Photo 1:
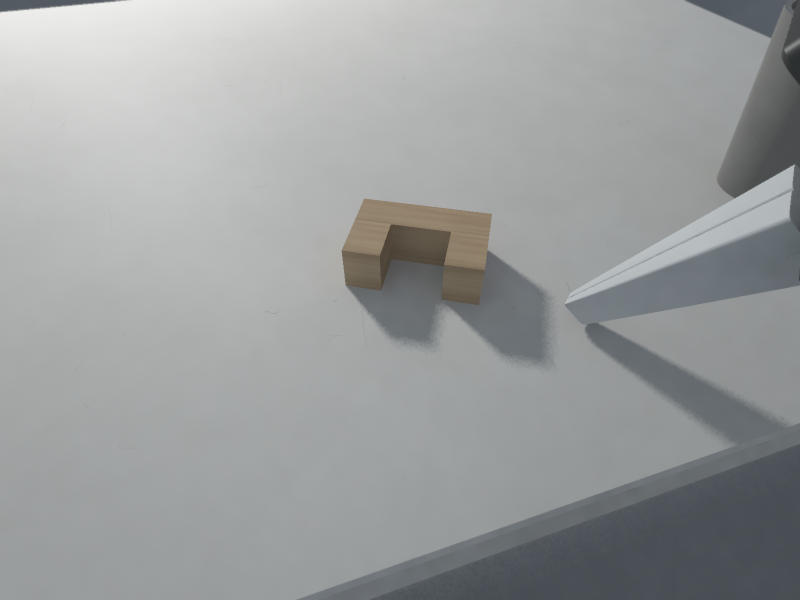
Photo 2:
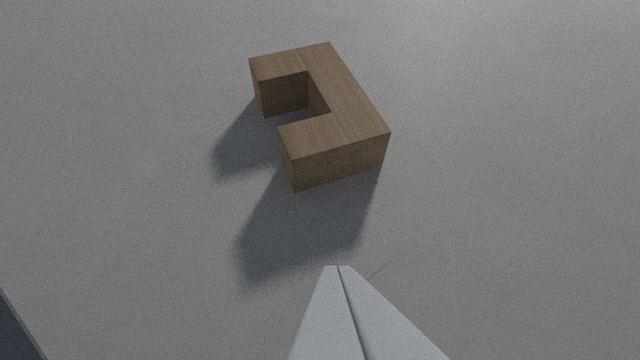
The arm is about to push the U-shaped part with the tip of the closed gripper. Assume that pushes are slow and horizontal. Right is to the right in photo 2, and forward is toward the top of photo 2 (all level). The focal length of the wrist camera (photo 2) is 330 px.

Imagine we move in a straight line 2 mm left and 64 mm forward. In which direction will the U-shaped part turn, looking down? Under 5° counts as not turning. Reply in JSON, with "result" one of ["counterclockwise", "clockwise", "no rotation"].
{"result": "no rotation"}

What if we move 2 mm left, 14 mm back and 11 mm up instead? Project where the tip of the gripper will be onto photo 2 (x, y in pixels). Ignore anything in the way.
[333, 313]
